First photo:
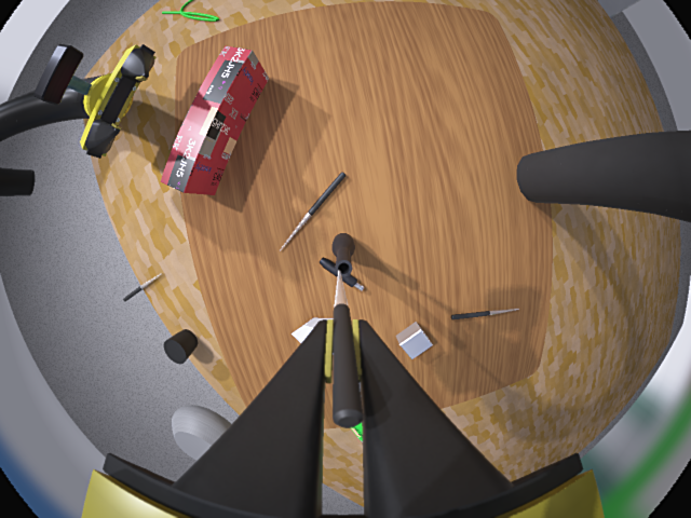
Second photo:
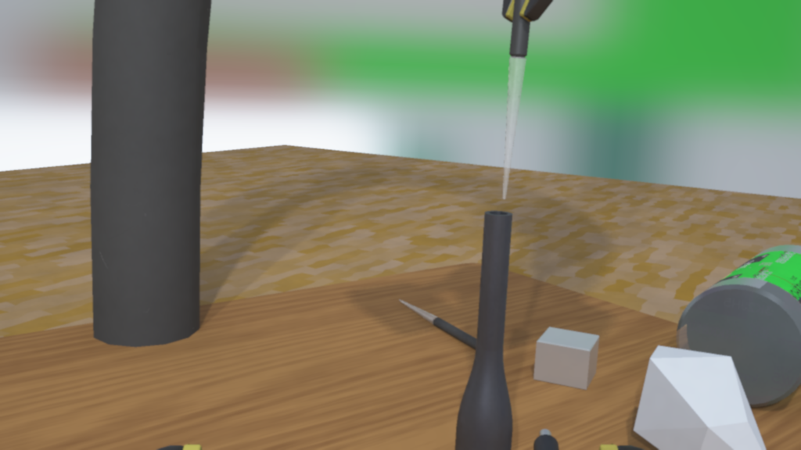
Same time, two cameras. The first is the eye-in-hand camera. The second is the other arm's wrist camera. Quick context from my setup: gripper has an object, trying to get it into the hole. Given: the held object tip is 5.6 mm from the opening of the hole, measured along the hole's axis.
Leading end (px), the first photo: (339, 271)
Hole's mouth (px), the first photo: (343, 268)
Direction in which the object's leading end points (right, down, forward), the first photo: [-0.03, -0.21, 0.98]
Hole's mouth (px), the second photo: (498, 213)
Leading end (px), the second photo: (504, 198)
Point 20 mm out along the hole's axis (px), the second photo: (502, 157)
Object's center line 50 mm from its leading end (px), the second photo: (518, 54)
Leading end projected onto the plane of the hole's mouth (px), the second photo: (502, 214)
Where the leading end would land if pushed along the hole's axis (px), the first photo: (339, 268)
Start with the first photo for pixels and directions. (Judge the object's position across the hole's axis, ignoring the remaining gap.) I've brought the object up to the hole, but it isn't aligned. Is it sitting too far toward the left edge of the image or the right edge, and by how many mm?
The left edge, 2.5 mm
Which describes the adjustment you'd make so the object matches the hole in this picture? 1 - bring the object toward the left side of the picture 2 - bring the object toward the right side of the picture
2
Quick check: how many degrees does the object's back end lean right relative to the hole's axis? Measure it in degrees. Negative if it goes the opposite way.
2
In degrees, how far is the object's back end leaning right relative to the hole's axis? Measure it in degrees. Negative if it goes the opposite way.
2
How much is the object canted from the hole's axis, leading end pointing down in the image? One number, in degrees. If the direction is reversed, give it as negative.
-3
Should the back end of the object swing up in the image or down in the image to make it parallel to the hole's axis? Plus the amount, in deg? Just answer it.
Up, 3 deg
